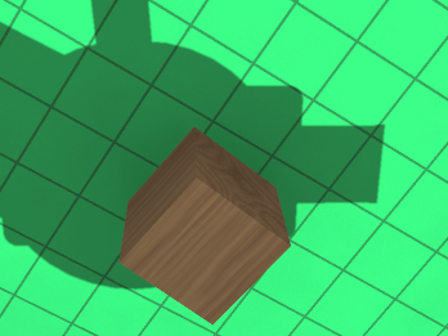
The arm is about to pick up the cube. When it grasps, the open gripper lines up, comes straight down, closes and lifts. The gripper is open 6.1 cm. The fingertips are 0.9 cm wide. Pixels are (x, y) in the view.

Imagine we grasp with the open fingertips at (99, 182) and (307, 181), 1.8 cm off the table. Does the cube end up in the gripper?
No.
